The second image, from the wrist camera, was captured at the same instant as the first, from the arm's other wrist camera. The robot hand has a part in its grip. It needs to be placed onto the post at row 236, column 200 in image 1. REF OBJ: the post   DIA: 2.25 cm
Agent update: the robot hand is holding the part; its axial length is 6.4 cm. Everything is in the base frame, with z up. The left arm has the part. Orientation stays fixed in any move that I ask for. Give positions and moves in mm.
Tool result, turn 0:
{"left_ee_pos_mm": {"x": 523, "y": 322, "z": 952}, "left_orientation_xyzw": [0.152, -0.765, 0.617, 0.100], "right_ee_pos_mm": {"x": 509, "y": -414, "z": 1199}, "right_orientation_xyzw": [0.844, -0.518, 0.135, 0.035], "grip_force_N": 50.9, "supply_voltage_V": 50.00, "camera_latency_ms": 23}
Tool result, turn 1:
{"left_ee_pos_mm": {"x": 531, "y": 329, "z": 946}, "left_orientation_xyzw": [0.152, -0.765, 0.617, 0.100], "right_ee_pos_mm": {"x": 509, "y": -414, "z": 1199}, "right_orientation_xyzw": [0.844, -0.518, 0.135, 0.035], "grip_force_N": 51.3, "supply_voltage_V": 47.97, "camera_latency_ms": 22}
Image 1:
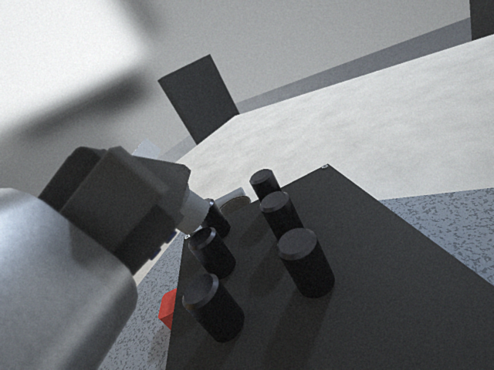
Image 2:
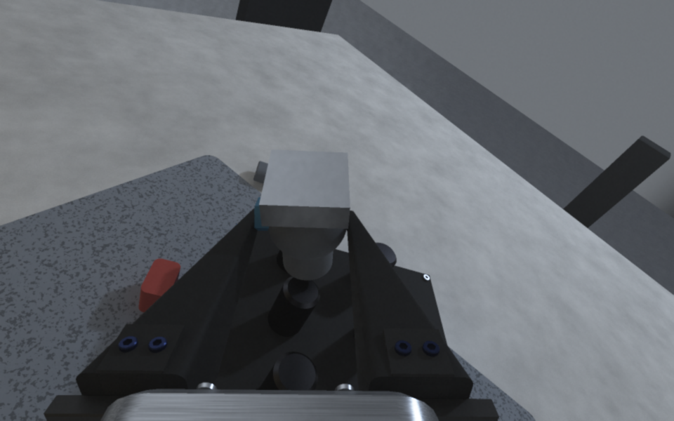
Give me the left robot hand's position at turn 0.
{"x": 523, "y": 322, "z": 952}
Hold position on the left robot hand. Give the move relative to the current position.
{"x": 0, "y": 0, "z": 0}
